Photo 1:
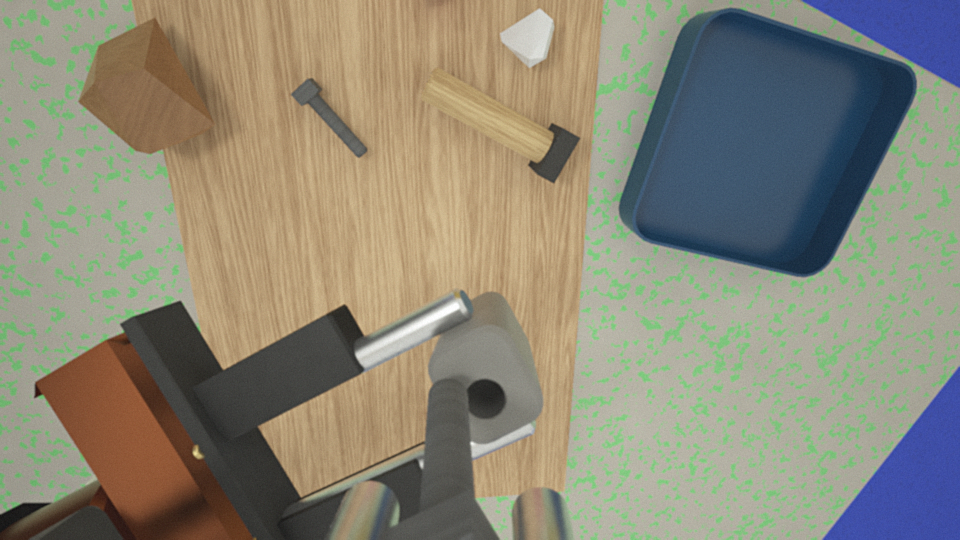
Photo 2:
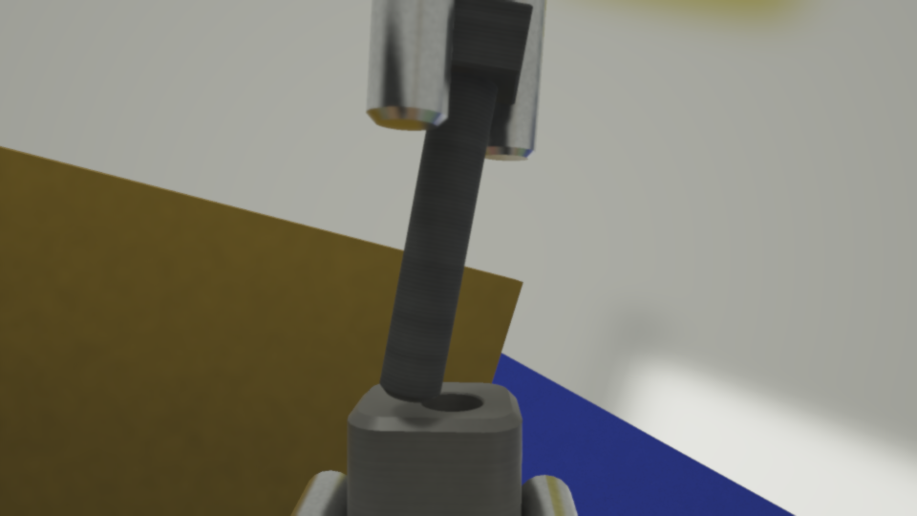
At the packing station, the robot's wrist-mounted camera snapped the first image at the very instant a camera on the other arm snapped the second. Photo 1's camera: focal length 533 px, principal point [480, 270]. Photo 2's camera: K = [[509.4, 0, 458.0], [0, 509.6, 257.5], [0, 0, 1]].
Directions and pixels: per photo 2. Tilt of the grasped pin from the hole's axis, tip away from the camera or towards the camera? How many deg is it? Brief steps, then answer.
If it were straight, the grasped pin would be seen about 74° from end-on
It's seen about 73° from end-on
Its rear end leans 74 - 73 = 1° towards the camera, so its tip points away from the camera
So: away, 1 degree
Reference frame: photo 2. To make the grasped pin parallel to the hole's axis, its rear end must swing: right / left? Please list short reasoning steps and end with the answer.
Tip at [409, 394]
50 mm back along its center line: [467, 78]
If it were straight, that would be at [410, 72]
The difference has a component of 56.8 px right
At about 6.49 px/mm, that's 56.8 / 6.49 = 8.8 mm
Its rear end leans asin(8.8 / 50) = 10° that way, so its tip points left
So: left
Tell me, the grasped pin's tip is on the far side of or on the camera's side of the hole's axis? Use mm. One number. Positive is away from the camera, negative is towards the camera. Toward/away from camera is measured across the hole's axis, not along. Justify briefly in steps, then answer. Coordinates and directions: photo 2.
Photo 2: tip at [409, 394], hole at [452, 401]
Photo 1: tip at [447, 394], hole at [484, 399]
Let g be the gap along the axis, d the offset away from photo 2's camera, and s the offset to the right in photo 2
s ≈ -7.1 mm
In photo 2 it looks 1.0 mm out along the axis: 0.96 g + 0.3 d + 0.01 s = 1.0
In photo 1 it looks -9.2 mm across the axis (right is positive): 0.81 d + 0.59 s = -9.2
Solving: g = 3.0 mm, d = -6.2 mm
So: -6.2
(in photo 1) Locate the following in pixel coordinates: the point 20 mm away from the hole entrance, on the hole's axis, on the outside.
[483, 432]
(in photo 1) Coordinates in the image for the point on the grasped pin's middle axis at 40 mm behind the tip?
[448, 505]
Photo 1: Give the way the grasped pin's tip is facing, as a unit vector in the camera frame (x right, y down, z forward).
[-0.06, -0.26, 0.96]
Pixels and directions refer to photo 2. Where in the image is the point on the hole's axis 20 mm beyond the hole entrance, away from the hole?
[453, 283]
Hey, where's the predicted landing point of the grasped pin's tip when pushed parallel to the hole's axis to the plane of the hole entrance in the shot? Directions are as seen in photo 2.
[408, 413]
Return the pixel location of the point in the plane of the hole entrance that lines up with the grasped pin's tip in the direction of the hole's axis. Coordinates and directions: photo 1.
[448, 389]
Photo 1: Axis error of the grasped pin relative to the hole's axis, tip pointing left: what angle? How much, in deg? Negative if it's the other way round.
6
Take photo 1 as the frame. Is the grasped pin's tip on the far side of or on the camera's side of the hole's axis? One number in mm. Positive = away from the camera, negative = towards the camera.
-1.1
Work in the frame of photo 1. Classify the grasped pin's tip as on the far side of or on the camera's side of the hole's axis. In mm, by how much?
camera's side, 1.1 mm
